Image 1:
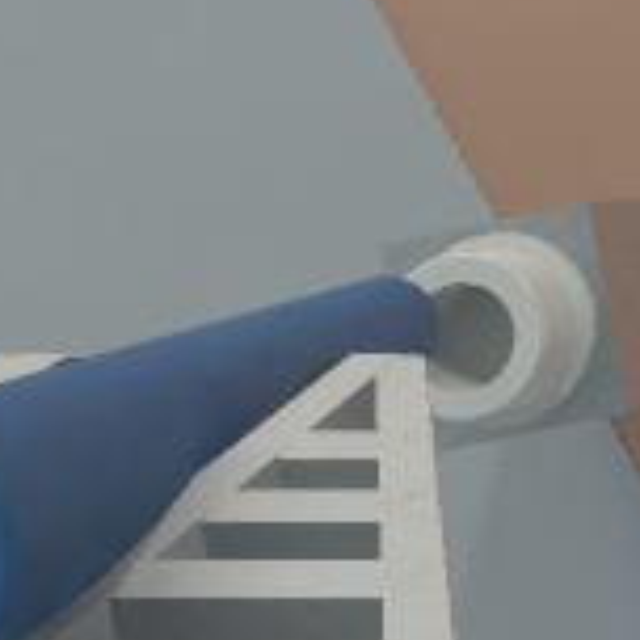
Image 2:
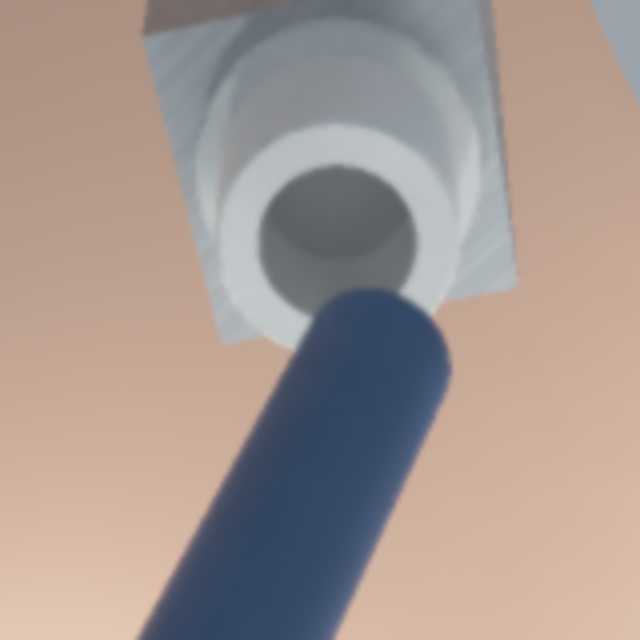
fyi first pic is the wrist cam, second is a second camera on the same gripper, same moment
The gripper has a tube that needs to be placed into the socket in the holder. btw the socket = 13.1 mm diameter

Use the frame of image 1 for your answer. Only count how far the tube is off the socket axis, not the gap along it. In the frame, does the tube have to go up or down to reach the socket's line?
It has to go down in the frame.
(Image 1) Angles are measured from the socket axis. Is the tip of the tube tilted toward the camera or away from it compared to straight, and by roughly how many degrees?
Away from the camera, 15°
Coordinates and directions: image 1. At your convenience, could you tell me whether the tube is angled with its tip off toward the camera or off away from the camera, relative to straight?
Away
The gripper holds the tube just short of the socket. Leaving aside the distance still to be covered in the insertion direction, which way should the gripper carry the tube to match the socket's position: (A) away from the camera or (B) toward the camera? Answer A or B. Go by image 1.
B
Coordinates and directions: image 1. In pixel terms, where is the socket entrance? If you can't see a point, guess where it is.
(460, 337)
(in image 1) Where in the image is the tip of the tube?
(383, 329)
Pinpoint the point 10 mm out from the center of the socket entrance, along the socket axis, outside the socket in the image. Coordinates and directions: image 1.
(426, 345)
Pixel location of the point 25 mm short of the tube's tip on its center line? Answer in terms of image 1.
(343, 347)
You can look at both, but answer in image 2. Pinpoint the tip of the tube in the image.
(377, 360)
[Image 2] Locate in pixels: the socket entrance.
(337, 245)
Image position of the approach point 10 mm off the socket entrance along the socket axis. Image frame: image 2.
(336, 308)
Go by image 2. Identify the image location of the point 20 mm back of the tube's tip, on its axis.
(306, 503)
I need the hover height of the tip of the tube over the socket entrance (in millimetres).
13.9
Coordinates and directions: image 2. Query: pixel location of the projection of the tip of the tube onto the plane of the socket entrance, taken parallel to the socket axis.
(376, 271)
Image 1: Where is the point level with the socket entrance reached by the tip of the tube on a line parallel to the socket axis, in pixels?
(434, 319)
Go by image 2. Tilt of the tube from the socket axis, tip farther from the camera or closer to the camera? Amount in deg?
0°
